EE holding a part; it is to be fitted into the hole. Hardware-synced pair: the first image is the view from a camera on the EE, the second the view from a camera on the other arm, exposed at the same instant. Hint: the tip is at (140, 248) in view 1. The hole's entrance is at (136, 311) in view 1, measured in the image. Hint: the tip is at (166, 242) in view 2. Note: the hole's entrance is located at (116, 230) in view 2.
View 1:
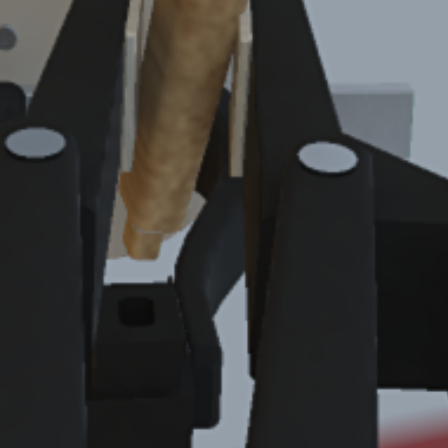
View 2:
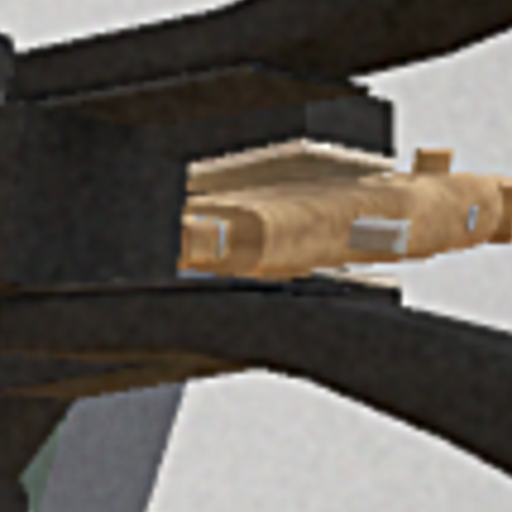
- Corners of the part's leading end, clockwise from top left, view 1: (120, 235), (150, 236), (160, 261), (129, 260)
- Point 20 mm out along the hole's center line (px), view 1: (143, 160)
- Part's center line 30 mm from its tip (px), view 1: (197, 8)
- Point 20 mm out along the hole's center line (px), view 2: (248, 252)
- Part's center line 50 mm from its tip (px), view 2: (451, 208)
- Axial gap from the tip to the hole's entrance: 9.4 mm
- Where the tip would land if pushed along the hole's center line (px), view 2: (102, 231)
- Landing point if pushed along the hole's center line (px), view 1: (136, 318)
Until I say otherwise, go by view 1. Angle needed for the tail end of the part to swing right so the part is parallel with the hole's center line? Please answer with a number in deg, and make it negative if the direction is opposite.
-9
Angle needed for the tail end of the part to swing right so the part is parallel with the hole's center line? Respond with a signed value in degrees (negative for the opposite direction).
-9
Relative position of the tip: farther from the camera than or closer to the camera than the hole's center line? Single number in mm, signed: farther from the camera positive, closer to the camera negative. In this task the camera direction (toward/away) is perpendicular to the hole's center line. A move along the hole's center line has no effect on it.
-1.2
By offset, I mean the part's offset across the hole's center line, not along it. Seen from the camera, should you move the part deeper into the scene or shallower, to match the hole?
Deeper
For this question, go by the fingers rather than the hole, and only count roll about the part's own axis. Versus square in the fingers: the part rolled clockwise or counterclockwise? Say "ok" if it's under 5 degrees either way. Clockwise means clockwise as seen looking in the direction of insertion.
Counterclockwise
